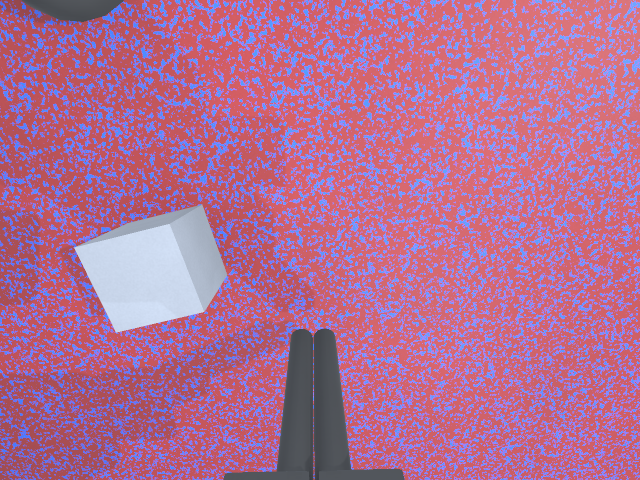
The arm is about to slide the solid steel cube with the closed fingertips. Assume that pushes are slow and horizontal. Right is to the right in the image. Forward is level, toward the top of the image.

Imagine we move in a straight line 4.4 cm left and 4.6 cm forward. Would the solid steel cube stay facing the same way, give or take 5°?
No.

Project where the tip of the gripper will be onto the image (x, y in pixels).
(191, 233)

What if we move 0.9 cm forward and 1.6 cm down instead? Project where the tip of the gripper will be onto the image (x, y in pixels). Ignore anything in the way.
(313, 301)

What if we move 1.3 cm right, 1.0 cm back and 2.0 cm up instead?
(348, 395)
